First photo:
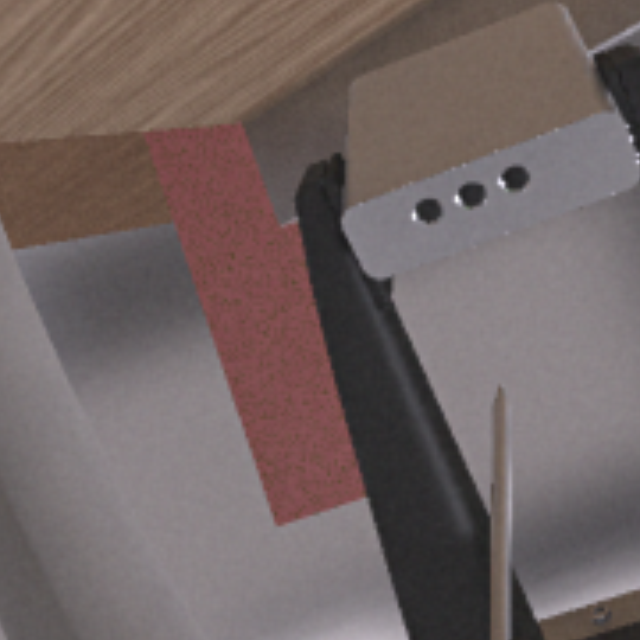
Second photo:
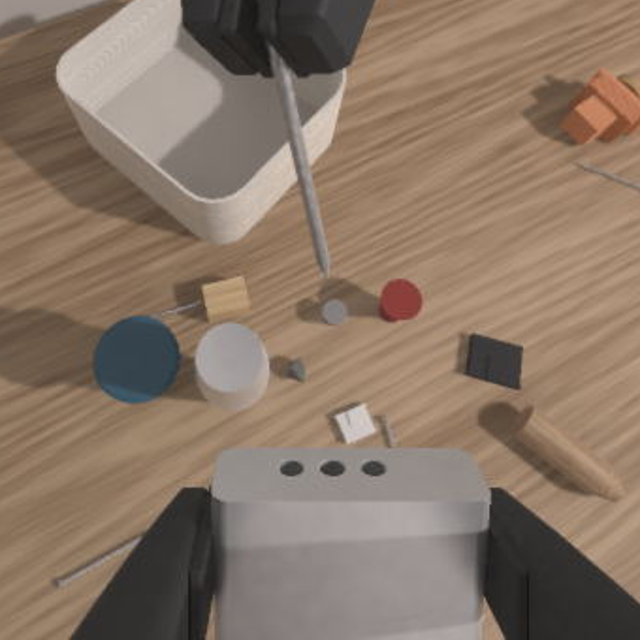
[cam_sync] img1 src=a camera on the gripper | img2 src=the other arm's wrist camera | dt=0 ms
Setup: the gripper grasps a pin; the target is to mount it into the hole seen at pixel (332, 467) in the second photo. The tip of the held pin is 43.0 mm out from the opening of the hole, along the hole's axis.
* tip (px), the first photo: (500, 384)
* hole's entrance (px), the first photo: (471, 195)
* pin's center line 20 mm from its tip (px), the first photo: (500, 517)
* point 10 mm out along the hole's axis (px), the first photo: (476, 223)
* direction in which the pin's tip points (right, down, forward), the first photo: [0.08, -0.66, 0.75]
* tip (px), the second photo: (327, 278)
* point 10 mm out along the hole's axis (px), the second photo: (332, 422)
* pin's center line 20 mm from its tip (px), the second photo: (305, 180)
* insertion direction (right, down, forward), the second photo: [0.00, 0.99, 0.16]
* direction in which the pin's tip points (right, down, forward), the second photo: [0.21, 0.88, 0.43]
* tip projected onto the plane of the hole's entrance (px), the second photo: (324, 493)
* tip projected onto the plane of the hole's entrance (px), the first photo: (476, 235)
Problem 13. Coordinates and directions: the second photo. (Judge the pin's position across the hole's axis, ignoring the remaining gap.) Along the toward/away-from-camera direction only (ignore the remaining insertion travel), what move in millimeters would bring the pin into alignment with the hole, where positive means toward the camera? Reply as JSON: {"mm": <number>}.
{"mm": -8.2}
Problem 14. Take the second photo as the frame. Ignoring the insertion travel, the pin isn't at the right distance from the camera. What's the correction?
Move it farther from the camera.
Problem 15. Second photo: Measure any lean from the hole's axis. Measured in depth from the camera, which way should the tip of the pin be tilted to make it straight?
Toward the camera
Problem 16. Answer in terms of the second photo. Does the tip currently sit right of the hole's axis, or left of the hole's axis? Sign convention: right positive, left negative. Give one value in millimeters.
-1.5
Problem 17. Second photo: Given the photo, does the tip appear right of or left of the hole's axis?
left
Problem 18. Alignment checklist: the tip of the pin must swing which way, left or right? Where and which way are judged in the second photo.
left
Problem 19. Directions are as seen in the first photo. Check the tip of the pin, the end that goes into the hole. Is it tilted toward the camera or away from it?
Toward the camera
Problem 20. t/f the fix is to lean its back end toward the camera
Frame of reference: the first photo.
true
